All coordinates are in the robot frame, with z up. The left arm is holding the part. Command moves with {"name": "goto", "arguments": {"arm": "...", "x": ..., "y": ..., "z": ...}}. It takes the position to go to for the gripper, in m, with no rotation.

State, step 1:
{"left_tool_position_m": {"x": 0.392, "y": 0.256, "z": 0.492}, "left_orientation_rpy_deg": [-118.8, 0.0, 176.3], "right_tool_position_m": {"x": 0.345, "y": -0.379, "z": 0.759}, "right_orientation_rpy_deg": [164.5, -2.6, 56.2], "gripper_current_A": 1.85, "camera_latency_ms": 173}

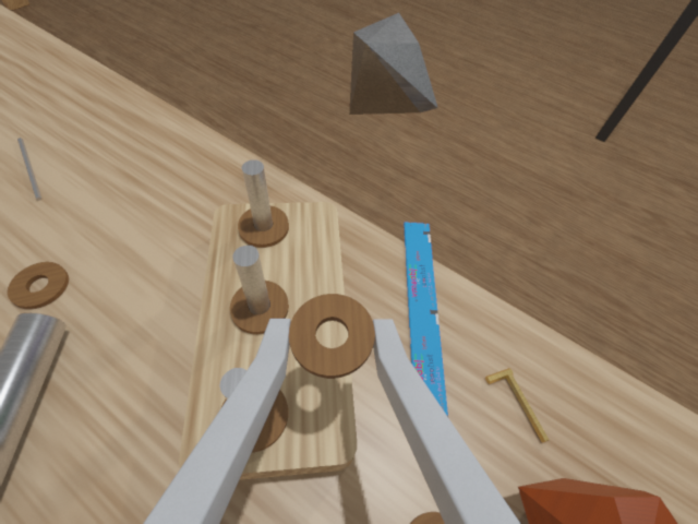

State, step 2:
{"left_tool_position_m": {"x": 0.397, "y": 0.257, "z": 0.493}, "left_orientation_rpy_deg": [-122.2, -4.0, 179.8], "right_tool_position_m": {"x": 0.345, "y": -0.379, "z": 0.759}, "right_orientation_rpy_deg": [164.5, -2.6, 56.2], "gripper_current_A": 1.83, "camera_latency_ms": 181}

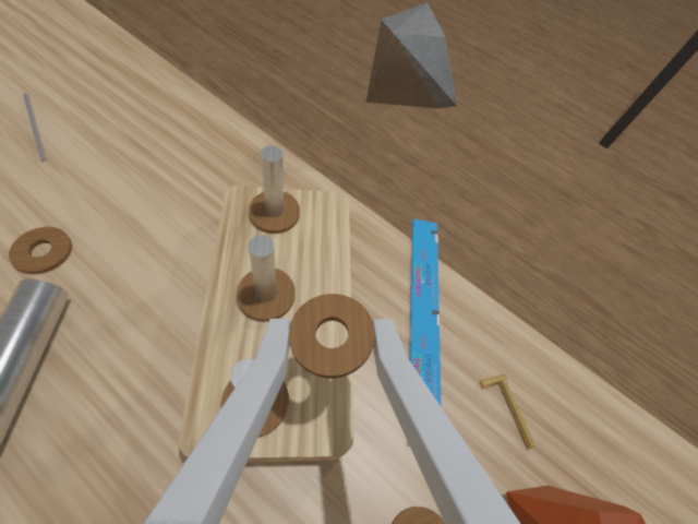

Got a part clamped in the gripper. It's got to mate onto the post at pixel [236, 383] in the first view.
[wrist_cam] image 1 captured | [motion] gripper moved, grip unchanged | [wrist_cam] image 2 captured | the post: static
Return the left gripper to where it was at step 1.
{"name": "goto", "arguments": {"arm": "left", "x": 0.392, "y": 0.256, "z": 0.492}}
